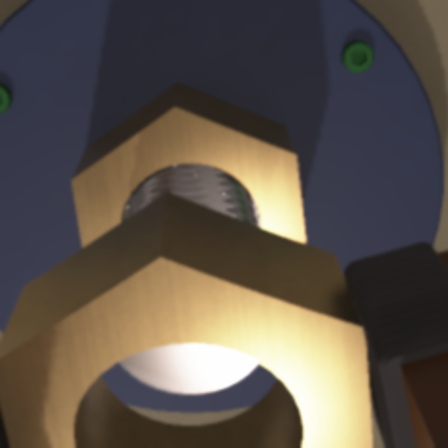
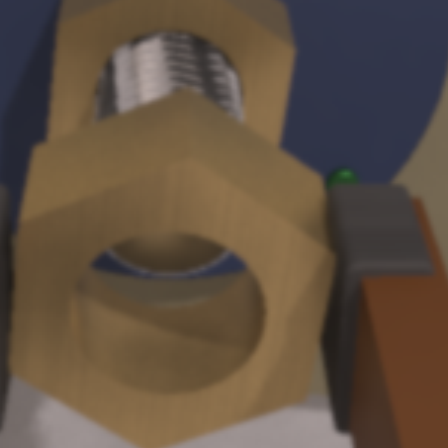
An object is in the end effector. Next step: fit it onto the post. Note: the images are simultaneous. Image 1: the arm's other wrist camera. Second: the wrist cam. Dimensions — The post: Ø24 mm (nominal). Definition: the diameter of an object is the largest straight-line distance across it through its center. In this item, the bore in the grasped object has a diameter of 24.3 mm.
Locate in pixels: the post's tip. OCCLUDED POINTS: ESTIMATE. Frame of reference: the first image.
(189, 326)
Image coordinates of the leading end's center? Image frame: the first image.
(189, 349)
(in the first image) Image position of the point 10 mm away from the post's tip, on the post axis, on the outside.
(189, 363)
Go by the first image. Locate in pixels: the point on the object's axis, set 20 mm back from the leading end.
(188, 436)
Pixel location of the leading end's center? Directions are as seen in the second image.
(168, 232)
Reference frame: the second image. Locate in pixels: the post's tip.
(169, 208)
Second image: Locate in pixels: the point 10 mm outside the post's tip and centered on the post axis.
(169, 245)
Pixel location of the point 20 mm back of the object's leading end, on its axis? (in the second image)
(168, 314)
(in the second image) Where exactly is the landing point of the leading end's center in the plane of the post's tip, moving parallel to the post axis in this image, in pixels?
(168, 209)
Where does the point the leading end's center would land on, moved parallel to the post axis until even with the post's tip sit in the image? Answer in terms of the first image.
(190, 325)
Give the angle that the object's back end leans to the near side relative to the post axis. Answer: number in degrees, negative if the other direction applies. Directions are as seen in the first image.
0
